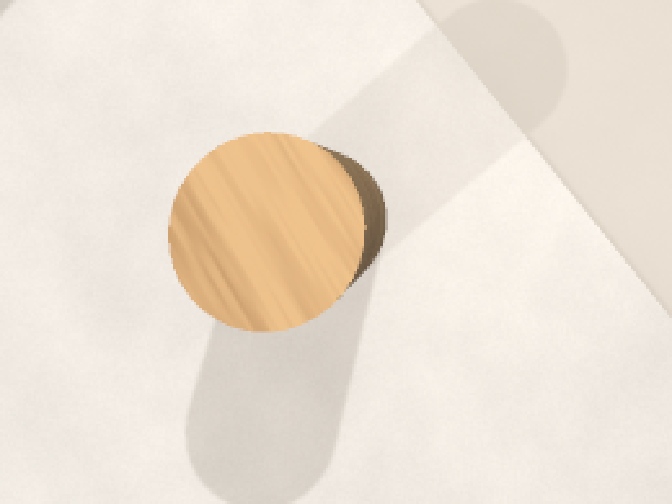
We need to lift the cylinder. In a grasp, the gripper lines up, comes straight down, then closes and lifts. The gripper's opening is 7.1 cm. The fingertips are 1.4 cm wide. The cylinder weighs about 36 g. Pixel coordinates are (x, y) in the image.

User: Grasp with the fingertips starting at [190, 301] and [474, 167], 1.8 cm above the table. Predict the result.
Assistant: It's held firmly, and lifts cleanly.
